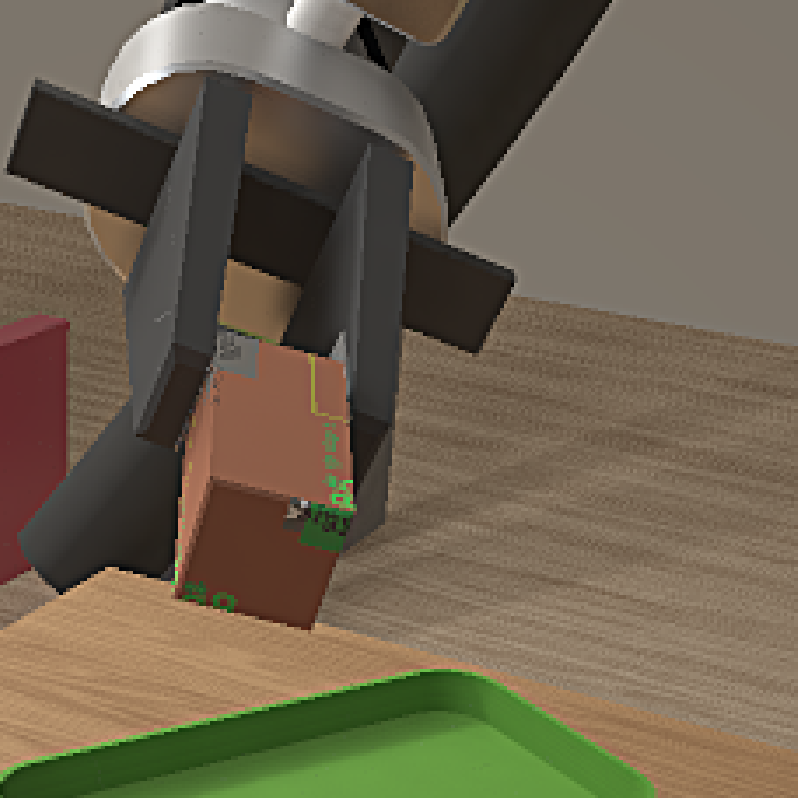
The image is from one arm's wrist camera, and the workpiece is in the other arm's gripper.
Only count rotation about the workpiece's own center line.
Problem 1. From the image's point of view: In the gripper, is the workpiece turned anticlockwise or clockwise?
Anticlockwise

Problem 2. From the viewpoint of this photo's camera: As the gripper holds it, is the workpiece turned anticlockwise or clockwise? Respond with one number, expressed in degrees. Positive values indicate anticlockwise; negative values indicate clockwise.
6

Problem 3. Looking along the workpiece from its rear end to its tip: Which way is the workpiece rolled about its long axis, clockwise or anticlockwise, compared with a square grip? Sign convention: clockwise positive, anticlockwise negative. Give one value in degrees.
6

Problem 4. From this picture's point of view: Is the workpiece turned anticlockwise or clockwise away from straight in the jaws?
Anticlockwise

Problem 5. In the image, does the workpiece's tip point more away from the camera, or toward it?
Toward
